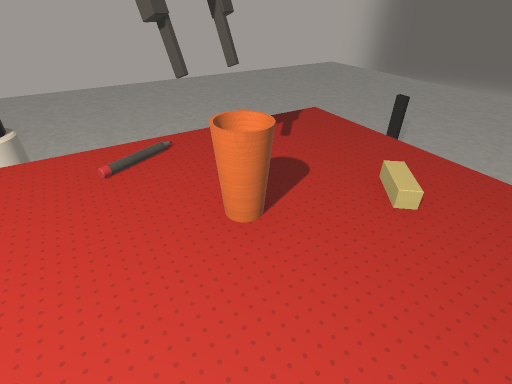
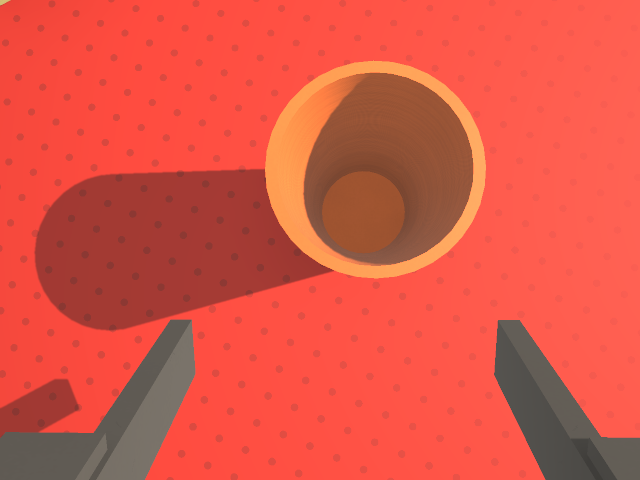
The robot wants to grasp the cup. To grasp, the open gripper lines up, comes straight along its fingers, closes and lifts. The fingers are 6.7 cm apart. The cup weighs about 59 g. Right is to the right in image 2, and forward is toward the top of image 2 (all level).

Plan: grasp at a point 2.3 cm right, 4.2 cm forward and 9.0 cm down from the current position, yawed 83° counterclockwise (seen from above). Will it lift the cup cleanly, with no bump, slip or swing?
Yes
